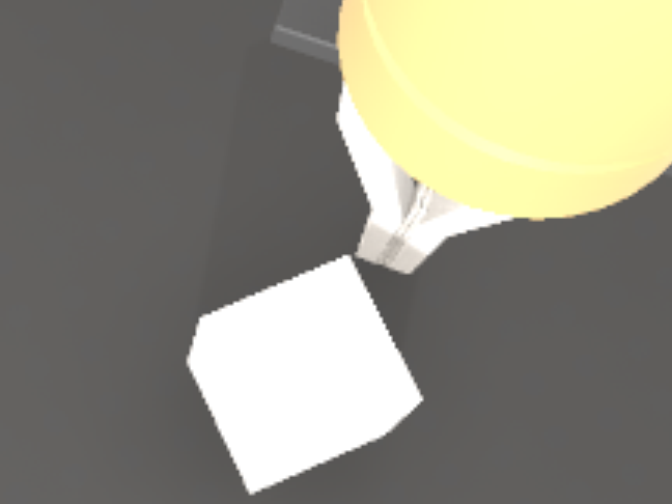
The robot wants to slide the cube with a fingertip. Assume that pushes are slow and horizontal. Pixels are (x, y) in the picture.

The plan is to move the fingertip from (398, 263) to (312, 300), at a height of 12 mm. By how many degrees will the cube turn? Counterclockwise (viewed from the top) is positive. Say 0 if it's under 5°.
18
